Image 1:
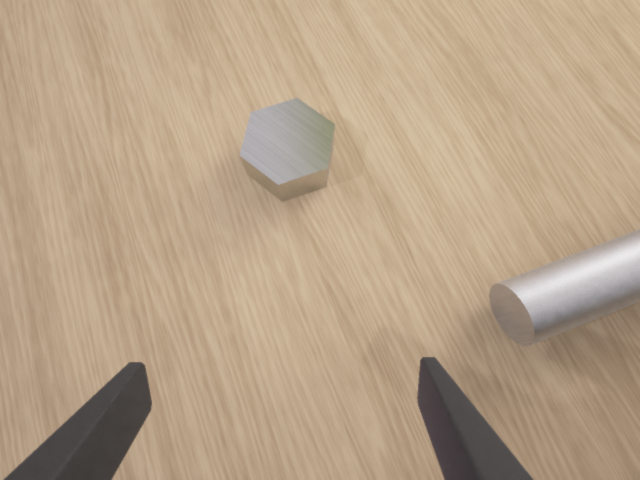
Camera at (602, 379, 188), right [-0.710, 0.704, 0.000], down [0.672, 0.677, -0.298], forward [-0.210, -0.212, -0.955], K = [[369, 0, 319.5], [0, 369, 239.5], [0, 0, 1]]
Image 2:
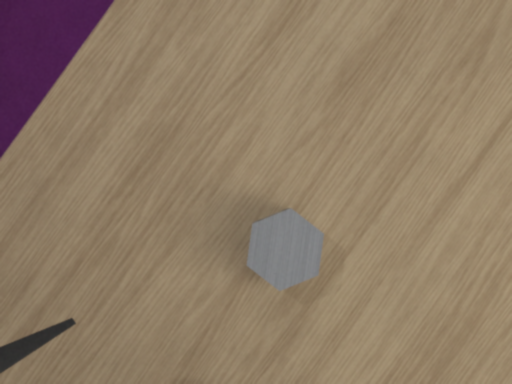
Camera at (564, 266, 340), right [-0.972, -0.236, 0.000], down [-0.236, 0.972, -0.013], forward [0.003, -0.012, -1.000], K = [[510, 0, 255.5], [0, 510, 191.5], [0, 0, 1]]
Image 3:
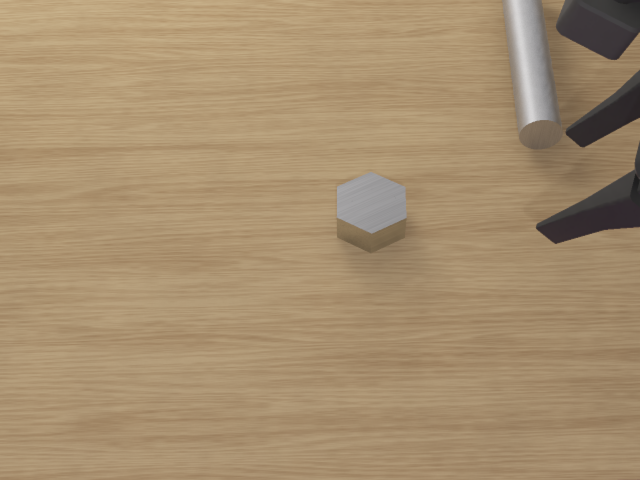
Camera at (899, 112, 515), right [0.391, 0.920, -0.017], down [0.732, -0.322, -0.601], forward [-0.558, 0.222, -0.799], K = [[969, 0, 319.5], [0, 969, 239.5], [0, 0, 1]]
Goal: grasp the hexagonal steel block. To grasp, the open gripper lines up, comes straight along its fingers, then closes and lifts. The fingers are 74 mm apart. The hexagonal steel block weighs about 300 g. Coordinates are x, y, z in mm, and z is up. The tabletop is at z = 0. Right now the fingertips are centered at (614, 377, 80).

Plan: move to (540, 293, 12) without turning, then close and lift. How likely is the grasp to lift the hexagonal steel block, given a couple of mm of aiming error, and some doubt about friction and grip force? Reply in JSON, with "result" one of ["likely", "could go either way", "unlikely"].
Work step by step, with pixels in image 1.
Open fingertips: (220, 152) and (357, 150)
Their height above the table: 12 mm
Way in: clear.
The fingers overlap it by 17 mm from their tips.
Width at the pads: 47 mm
Once gripped, the pads press on it about 5° from head-on.
Weight: about 300 g
Center of mass: (289, 150)
The pads can hold that.
Answer: {"result": "likely"}

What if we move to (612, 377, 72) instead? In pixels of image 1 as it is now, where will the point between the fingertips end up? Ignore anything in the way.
(291, 374)

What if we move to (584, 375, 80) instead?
(352, 297)
